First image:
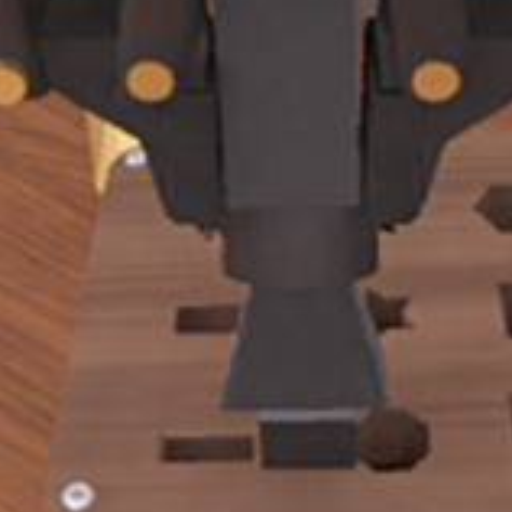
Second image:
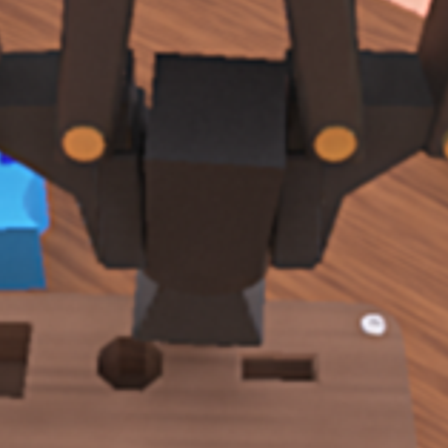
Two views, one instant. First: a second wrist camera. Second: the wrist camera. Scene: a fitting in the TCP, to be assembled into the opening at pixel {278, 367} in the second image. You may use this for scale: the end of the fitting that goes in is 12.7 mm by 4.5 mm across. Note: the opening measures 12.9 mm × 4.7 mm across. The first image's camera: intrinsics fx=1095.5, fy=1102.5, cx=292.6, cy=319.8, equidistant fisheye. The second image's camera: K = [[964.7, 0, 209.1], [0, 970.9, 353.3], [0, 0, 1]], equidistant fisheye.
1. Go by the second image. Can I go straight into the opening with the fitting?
Not yet. Swing the fitting's top 15 degrees away from the viewer, pivoting on its tip. Move the fitting 14.8 mm to the right and 3.2 mm toward the viewer. Then slide it straight in.
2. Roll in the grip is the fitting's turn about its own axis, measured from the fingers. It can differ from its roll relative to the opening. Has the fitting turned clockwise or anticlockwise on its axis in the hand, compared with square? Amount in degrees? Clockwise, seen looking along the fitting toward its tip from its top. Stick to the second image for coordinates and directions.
clockwise, 3 degrees
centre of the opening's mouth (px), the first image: [208, 445]
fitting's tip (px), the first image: [309, 460]
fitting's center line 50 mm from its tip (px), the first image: [292, 103]
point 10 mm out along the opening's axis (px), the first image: [200, 398]
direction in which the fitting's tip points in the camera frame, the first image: [0.05, 0.87, 0.49]
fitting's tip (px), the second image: [196, 333]
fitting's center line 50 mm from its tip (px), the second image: [209, 190]
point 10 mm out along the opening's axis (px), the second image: [284, 333]
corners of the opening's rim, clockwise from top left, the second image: [241, 354], [314, 357], [315, 379], [241, 377]
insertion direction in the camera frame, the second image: [-0.05, 0.57, 0.82]
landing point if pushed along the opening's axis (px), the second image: [196, 341]
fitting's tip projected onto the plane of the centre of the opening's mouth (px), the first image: [310, 470]
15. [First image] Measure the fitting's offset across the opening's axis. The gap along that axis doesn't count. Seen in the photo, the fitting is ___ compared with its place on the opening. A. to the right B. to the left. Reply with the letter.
A
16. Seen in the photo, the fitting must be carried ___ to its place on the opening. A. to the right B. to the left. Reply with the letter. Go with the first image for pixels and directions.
B
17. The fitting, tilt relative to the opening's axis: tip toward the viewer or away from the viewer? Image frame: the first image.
toward
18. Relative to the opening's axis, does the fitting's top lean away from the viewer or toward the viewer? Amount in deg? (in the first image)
away, 15 degrees
